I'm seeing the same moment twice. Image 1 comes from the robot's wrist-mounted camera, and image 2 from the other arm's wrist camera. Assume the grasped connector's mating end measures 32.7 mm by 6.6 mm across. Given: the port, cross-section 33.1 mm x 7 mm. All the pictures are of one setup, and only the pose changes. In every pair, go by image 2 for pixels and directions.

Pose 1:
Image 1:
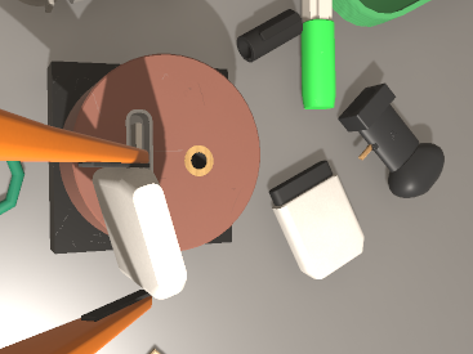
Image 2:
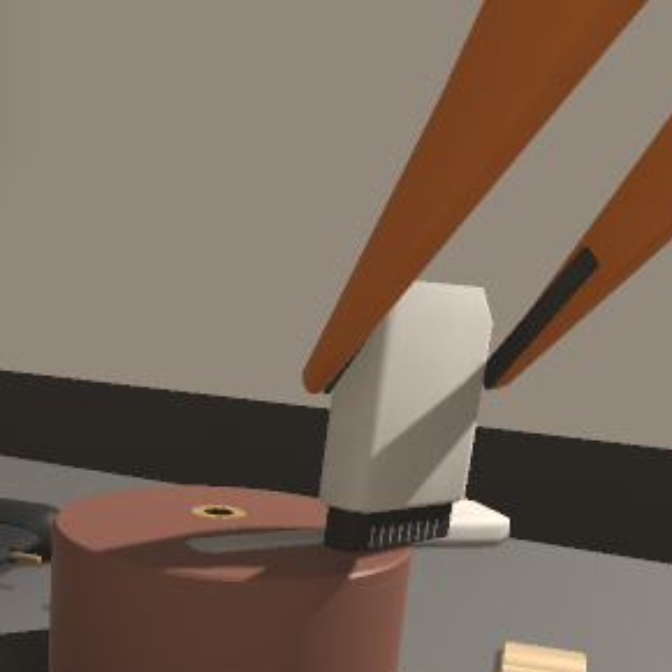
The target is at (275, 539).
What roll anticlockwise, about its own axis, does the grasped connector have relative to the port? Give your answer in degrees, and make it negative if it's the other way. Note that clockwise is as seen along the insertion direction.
16.6
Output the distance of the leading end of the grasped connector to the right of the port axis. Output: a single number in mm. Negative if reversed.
20.3
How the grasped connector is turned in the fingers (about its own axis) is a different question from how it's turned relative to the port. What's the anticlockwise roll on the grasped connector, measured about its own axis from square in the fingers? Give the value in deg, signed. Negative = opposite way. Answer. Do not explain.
16.6
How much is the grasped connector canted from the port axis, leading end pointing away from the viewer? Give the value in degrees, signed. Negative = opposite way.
-2.8
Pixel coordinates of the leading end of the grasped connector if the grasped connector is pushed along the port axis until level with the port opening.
(387, 545)
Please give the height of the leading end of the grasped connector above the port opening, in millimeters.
1.1 mm

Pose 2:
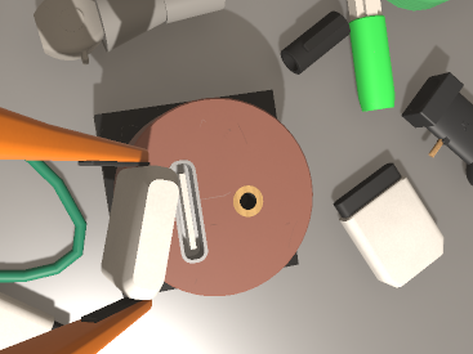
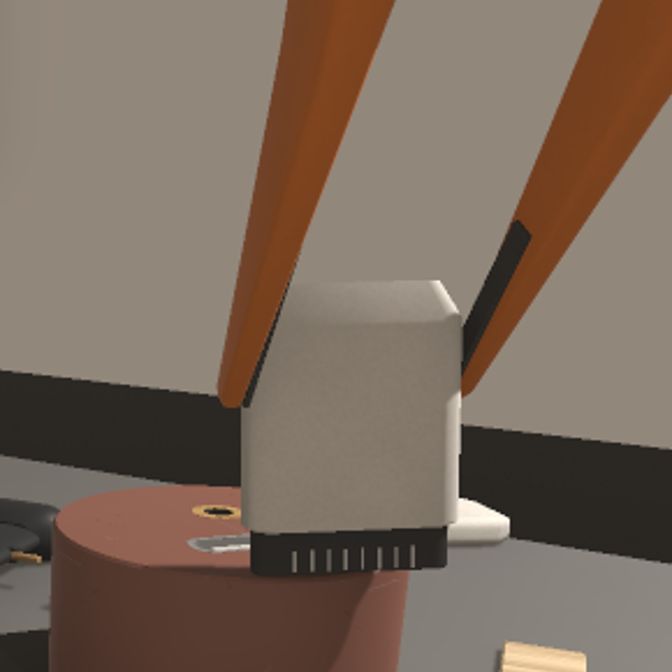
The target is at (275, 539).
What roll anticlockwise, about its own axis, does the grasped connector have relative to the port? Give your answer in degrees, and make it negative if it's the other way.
-19.6
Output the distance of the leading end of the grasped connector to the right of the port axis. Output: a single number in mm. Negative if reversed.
13.0
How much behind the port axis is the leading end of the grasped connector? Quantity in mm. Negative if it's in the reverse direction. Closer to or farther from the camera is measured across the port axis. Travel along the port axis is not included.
-19.6
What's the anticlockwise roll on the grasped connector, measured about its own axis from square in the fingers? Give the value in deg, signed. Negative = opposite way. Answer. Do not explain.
-11.6
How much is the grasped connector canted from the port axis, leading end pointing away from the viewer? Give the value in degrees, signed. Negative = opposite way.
-5.7
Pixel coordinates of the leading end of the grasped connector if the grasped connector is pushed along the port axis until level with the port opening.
(347, 577)
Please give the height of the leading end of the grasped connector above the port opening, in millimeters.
1.4 mm

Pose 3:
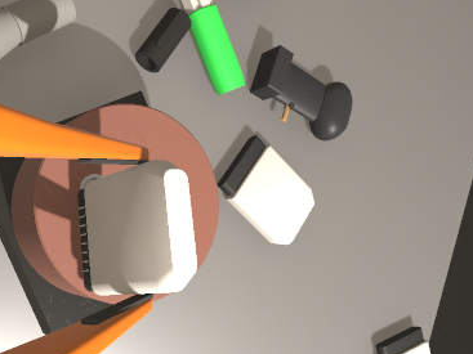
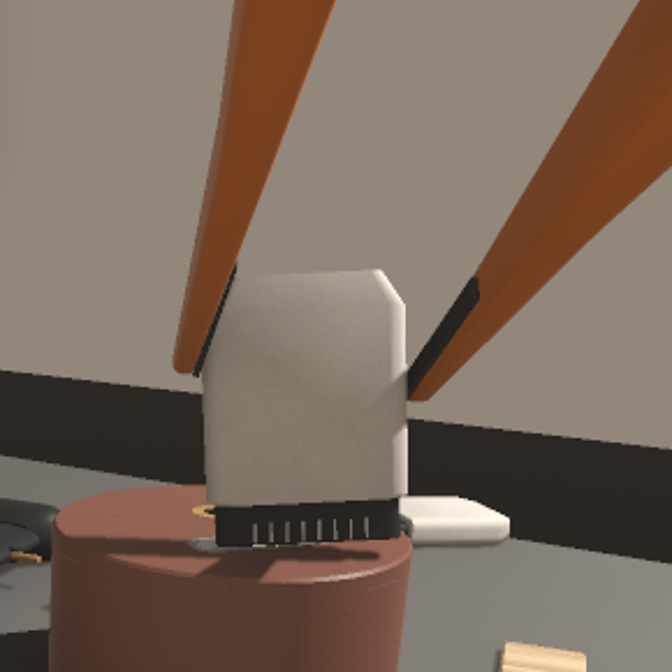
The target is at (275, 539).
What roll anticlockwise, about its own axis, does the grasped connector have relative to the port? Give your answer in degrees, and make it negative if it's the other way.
-22.1
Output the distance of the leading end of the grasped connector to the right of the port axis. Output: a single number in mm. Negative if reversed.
5.8
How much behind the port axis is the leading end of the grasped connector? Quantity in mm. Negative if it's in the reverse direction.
-7.1
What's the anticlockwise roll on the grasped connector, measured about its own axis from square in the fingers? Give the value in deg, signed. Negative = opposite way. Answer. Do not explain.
-1.7
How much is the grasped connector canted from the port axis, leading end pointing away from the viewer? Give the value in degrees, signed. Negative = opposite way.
-9.1
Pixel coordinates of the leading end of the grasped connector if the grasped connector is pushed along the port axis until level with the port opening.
(306, 552)
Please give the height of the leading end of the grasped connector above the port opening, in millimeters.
2.1 mm
